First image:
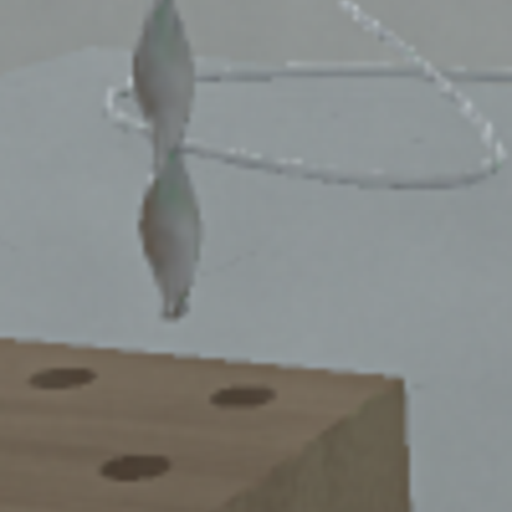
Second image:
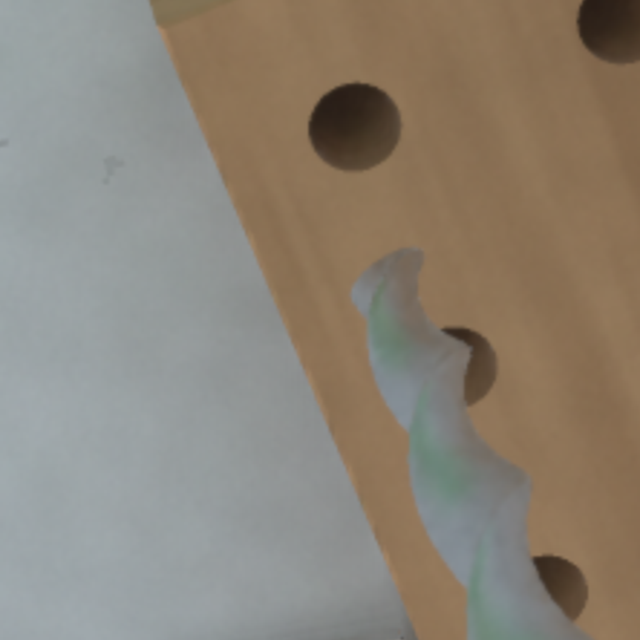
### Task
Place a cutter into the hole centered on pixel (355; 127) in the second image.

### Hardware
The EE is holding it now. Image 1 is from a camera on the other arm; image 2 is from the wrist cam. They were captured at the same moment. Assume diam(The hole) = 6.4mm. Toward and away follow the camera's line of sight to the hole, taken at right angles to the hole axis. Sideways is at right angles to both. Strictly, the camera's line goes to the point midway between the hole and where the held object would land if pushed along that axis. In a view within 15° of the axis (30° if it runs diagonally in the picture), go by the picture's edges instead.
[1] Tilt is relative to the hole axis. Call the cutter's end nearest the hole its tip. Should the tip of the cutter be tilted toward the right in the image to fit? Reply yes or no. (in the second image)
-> no

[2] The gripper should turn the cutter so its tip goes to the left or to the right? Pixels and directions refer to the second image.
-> So the tip goes to the left.

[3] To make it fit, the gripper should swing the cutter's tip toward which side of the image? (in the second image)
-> Left

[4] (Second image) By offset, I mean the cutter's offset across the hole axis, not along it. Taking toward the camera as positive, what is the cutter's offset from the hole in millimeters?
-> -7.6 mm

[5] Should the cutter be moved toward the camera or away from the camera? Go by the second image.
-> toward the camera
